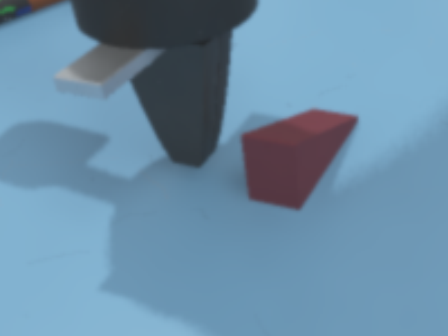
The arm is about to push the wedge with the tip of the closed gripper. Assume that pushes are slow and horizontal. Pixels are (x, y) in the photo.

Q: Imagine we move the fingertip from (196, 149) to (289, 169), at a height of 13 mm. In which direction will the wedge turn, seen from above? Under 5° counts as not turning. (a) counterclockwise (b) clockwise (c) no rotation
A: a
